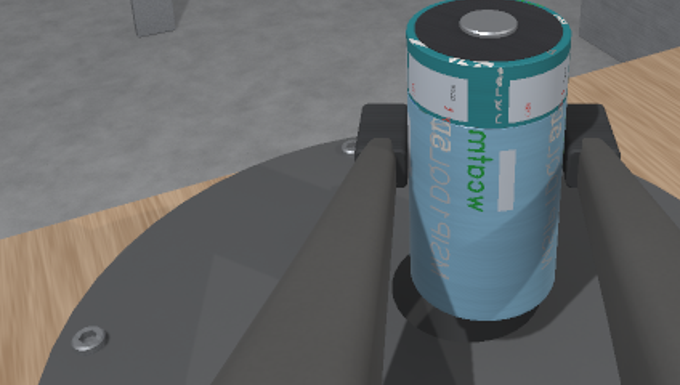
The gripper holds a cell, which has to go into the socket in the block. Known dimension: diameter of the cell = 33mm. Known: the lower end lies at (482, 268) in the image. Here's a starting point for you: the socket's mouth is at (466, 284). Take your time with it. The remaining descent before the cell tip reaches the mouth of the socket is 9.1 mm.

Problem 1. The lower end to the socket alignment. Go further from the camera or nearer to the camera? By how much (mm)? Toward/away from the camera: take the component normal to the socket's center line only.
5 mm further

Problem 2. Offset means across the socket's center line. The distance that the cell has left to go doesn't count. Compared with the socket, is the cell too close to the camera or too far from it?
Too close

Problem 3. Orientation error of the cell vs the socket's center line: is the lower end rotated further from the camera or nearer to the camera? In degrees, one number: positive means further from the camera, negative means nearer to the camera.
0

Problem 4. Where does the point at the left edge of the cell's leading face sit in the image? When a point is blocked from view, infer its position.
(410, 265)

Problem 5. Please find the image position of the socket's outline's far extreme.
(468, 235)

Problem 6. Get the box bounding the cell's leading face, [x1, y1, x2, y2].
[410, 222, 554, 322]

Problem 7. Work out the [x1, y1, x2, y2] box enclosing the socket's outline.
[391, 235, 541, 342]

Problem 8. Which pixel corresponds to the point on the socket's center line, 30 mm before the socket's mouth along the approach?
(468, 179)

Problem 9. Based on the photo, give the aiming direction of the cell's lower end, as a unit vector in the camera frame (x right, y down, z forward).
[0.00, 0.92, 0.40]

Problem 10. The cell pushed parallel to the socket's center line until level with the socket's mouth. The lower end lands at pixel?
(481, 298)

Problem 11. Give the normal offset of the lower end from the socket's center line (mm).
6
